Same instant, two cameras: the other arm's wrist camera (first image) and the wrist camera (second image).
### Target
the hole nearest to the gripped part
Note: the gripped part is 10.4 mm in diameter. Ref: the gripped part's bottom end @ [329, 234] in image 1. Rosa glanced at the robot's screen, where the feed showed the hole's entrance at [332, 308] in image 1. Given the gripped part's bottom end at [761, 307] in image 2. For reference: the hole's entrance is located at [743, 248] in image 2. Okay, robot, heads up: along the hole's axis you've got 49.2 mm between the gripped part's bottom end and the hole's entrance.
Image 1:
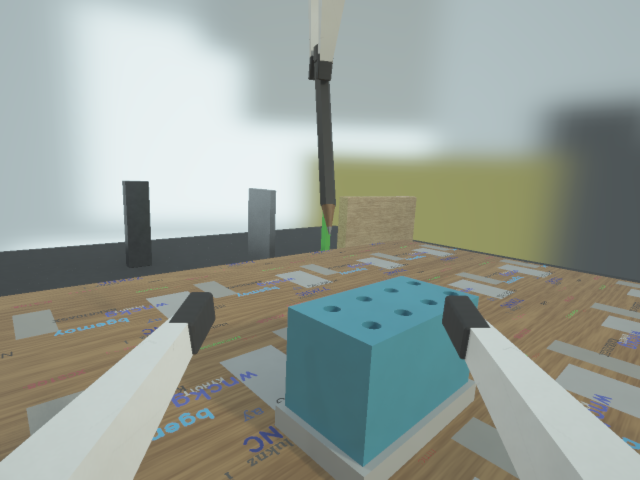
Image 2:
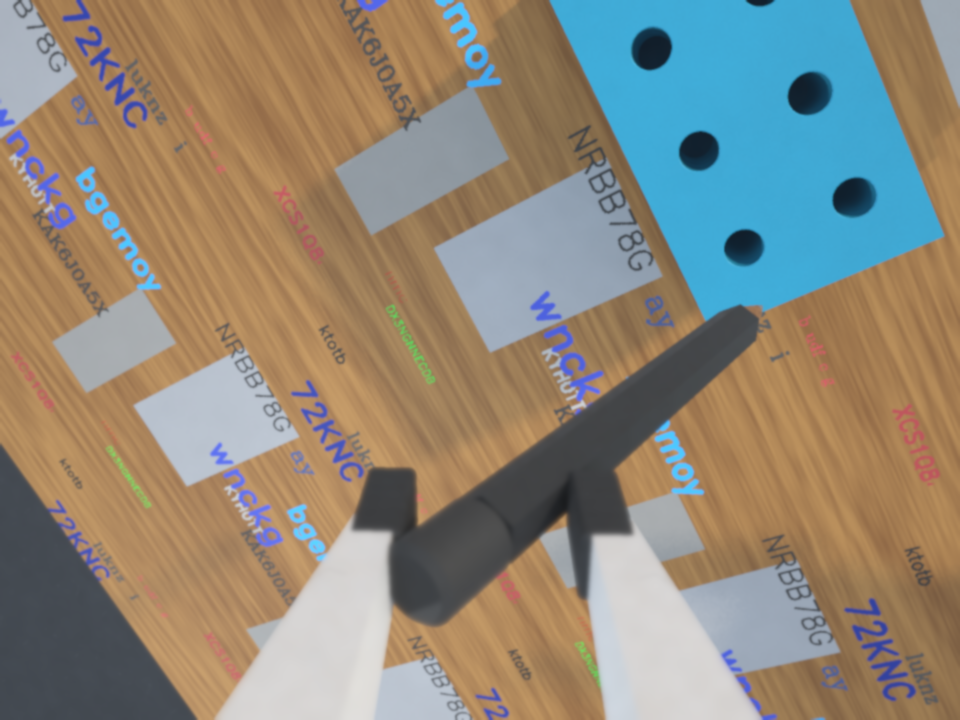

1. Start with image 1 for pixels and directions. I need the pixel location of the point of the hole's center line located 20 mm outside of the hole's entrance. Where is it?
[333, 279]

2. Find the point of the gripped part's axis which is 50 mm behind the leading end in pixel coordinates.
[326, 159]

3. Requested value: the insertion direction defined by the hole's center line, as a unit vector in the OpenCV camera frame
[-0.04, 0.98, 0.17]

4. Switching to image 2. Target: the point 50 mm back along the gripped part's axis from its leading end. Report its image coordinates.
[687, 366]

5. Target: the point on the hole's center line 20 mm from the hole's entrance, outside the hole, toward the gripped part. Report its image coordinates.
[749, 262]

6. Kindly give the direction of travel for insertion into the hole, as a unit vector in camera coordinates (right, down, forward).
[0.25, -0.34, 0.90]

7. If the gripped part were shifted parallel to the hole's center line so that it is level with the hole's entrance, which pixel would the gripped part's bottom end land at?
[744, 262]

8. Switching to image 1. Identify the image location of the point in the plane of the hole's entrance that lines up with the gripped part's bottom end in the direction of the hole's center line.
[325, 309]

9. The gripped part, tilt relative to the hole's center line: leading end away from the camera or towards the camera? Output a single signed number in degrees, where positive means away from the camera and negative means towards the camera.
-21

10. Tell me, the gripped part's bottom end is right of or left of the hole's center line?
Left

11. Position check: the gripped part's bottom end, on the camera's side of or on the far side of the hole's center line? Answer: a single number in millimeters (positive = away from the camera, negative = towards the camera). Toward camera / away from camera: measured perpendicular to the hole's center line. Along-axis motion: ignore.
-1.9

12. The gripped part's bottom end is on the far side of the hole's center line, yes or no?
No

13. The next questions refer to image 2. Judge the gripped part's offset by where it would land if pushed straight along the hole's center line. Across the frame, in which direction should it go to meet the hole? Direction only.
left

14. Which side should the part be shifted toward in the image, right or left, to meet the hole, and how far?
Left, 0.7 mm
